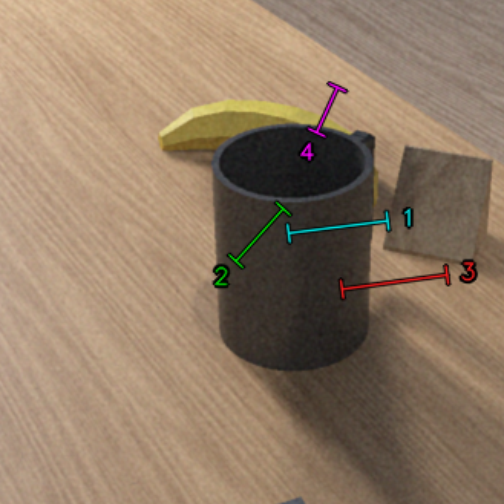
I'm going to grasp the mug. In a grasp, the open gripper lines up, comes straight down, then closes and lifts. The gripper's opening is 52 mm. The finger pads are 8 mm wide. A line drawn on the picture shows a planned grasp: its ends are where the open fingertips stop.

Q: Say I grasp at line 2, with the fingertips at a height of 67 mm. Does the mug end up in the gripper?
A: Yes.
